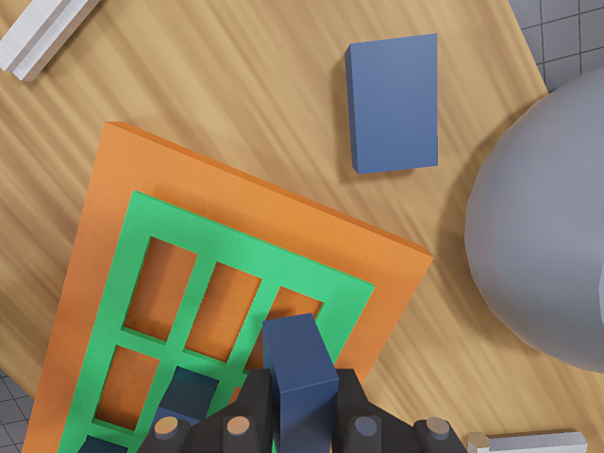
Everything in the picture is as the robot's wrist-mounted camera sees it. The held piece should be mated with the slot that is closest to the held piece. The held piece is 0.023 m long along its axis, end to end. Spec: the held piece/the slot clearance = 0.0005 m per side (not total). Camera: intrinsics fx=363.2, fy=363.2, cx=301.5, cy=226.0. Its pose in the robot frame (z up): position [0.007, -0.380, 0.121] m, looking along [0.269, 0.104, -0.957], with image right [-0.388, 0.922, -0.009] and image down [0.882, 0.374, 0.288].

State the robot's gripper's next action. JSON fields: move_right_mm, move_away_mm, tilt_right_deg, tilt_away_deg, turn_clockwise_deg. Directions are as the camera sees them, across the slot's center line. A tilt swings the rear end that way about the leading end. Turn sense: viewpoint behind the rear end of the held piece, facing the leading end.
{"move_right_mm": -2.0, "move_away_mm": -0.8, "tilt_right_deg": -18, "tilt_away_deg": -13, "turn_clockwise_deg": 23}
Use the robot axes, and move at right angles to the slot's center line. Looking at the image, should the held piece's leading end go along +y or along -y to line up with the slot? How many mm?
2.1 mm -y
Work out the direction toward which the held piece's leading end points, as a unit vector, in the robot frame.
[-0.12, -0.35, -0.93]
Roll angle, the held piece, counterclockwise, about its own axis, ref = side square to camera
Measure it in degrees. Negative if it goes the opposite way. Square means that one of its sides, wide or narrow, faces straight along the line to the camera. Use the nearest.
-11.6
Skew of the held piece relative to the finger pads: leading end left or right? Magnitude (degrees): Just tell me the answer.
15.8° left
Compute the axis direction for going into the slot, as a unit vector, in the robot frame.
[0.00, 0.00, -1.00]
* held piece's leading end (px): (286, 357)
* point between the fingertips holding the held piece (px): (302, 404)
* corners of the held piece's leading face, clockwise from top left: (262, 321), (311, 312), (306, 387), (264, 397)
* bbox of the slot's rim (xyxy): [241, 285, 325, 387]
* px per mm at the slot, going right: 3.0
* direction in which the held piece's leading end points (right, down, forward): [-0.27, -0.50, 0.82]
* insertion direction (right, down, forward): [0.01, -0.29, 0.96]
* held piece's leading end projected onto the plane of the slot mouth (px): (287, 341)
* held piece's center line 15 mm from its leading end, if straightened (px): (283, 392)
